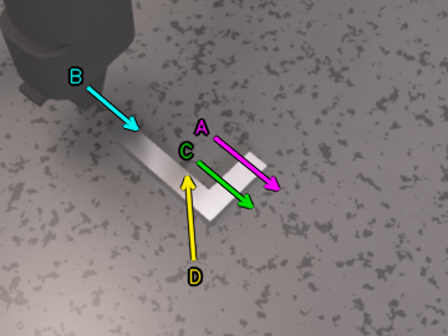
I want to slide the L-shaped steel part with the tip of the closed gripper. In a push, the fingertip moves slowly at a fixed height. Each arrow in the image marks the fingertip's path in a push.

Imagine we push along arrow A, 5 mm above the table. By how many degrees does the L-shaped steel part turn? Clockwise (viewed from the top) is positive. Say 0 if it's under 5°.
23
